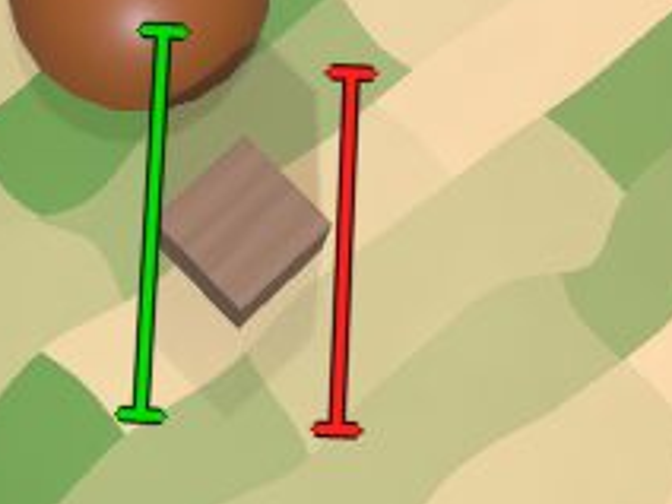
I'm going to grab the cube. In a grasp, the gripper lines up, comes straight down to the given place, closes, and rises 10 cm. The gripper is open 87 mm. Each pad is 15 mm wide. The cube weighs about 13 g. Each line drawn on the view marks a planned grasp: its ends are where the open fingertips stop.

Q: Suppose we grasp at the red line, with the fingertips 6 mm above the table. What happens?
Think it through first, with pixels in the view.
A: Open fingertips: [336, 429] and [351, 73]
Way in: clear.
The fingers overlap it by 22 mm from their tips.
They meet a corner or a slope.
That's too steep for friction to hold.
Answer: It slips out as the fingers close.
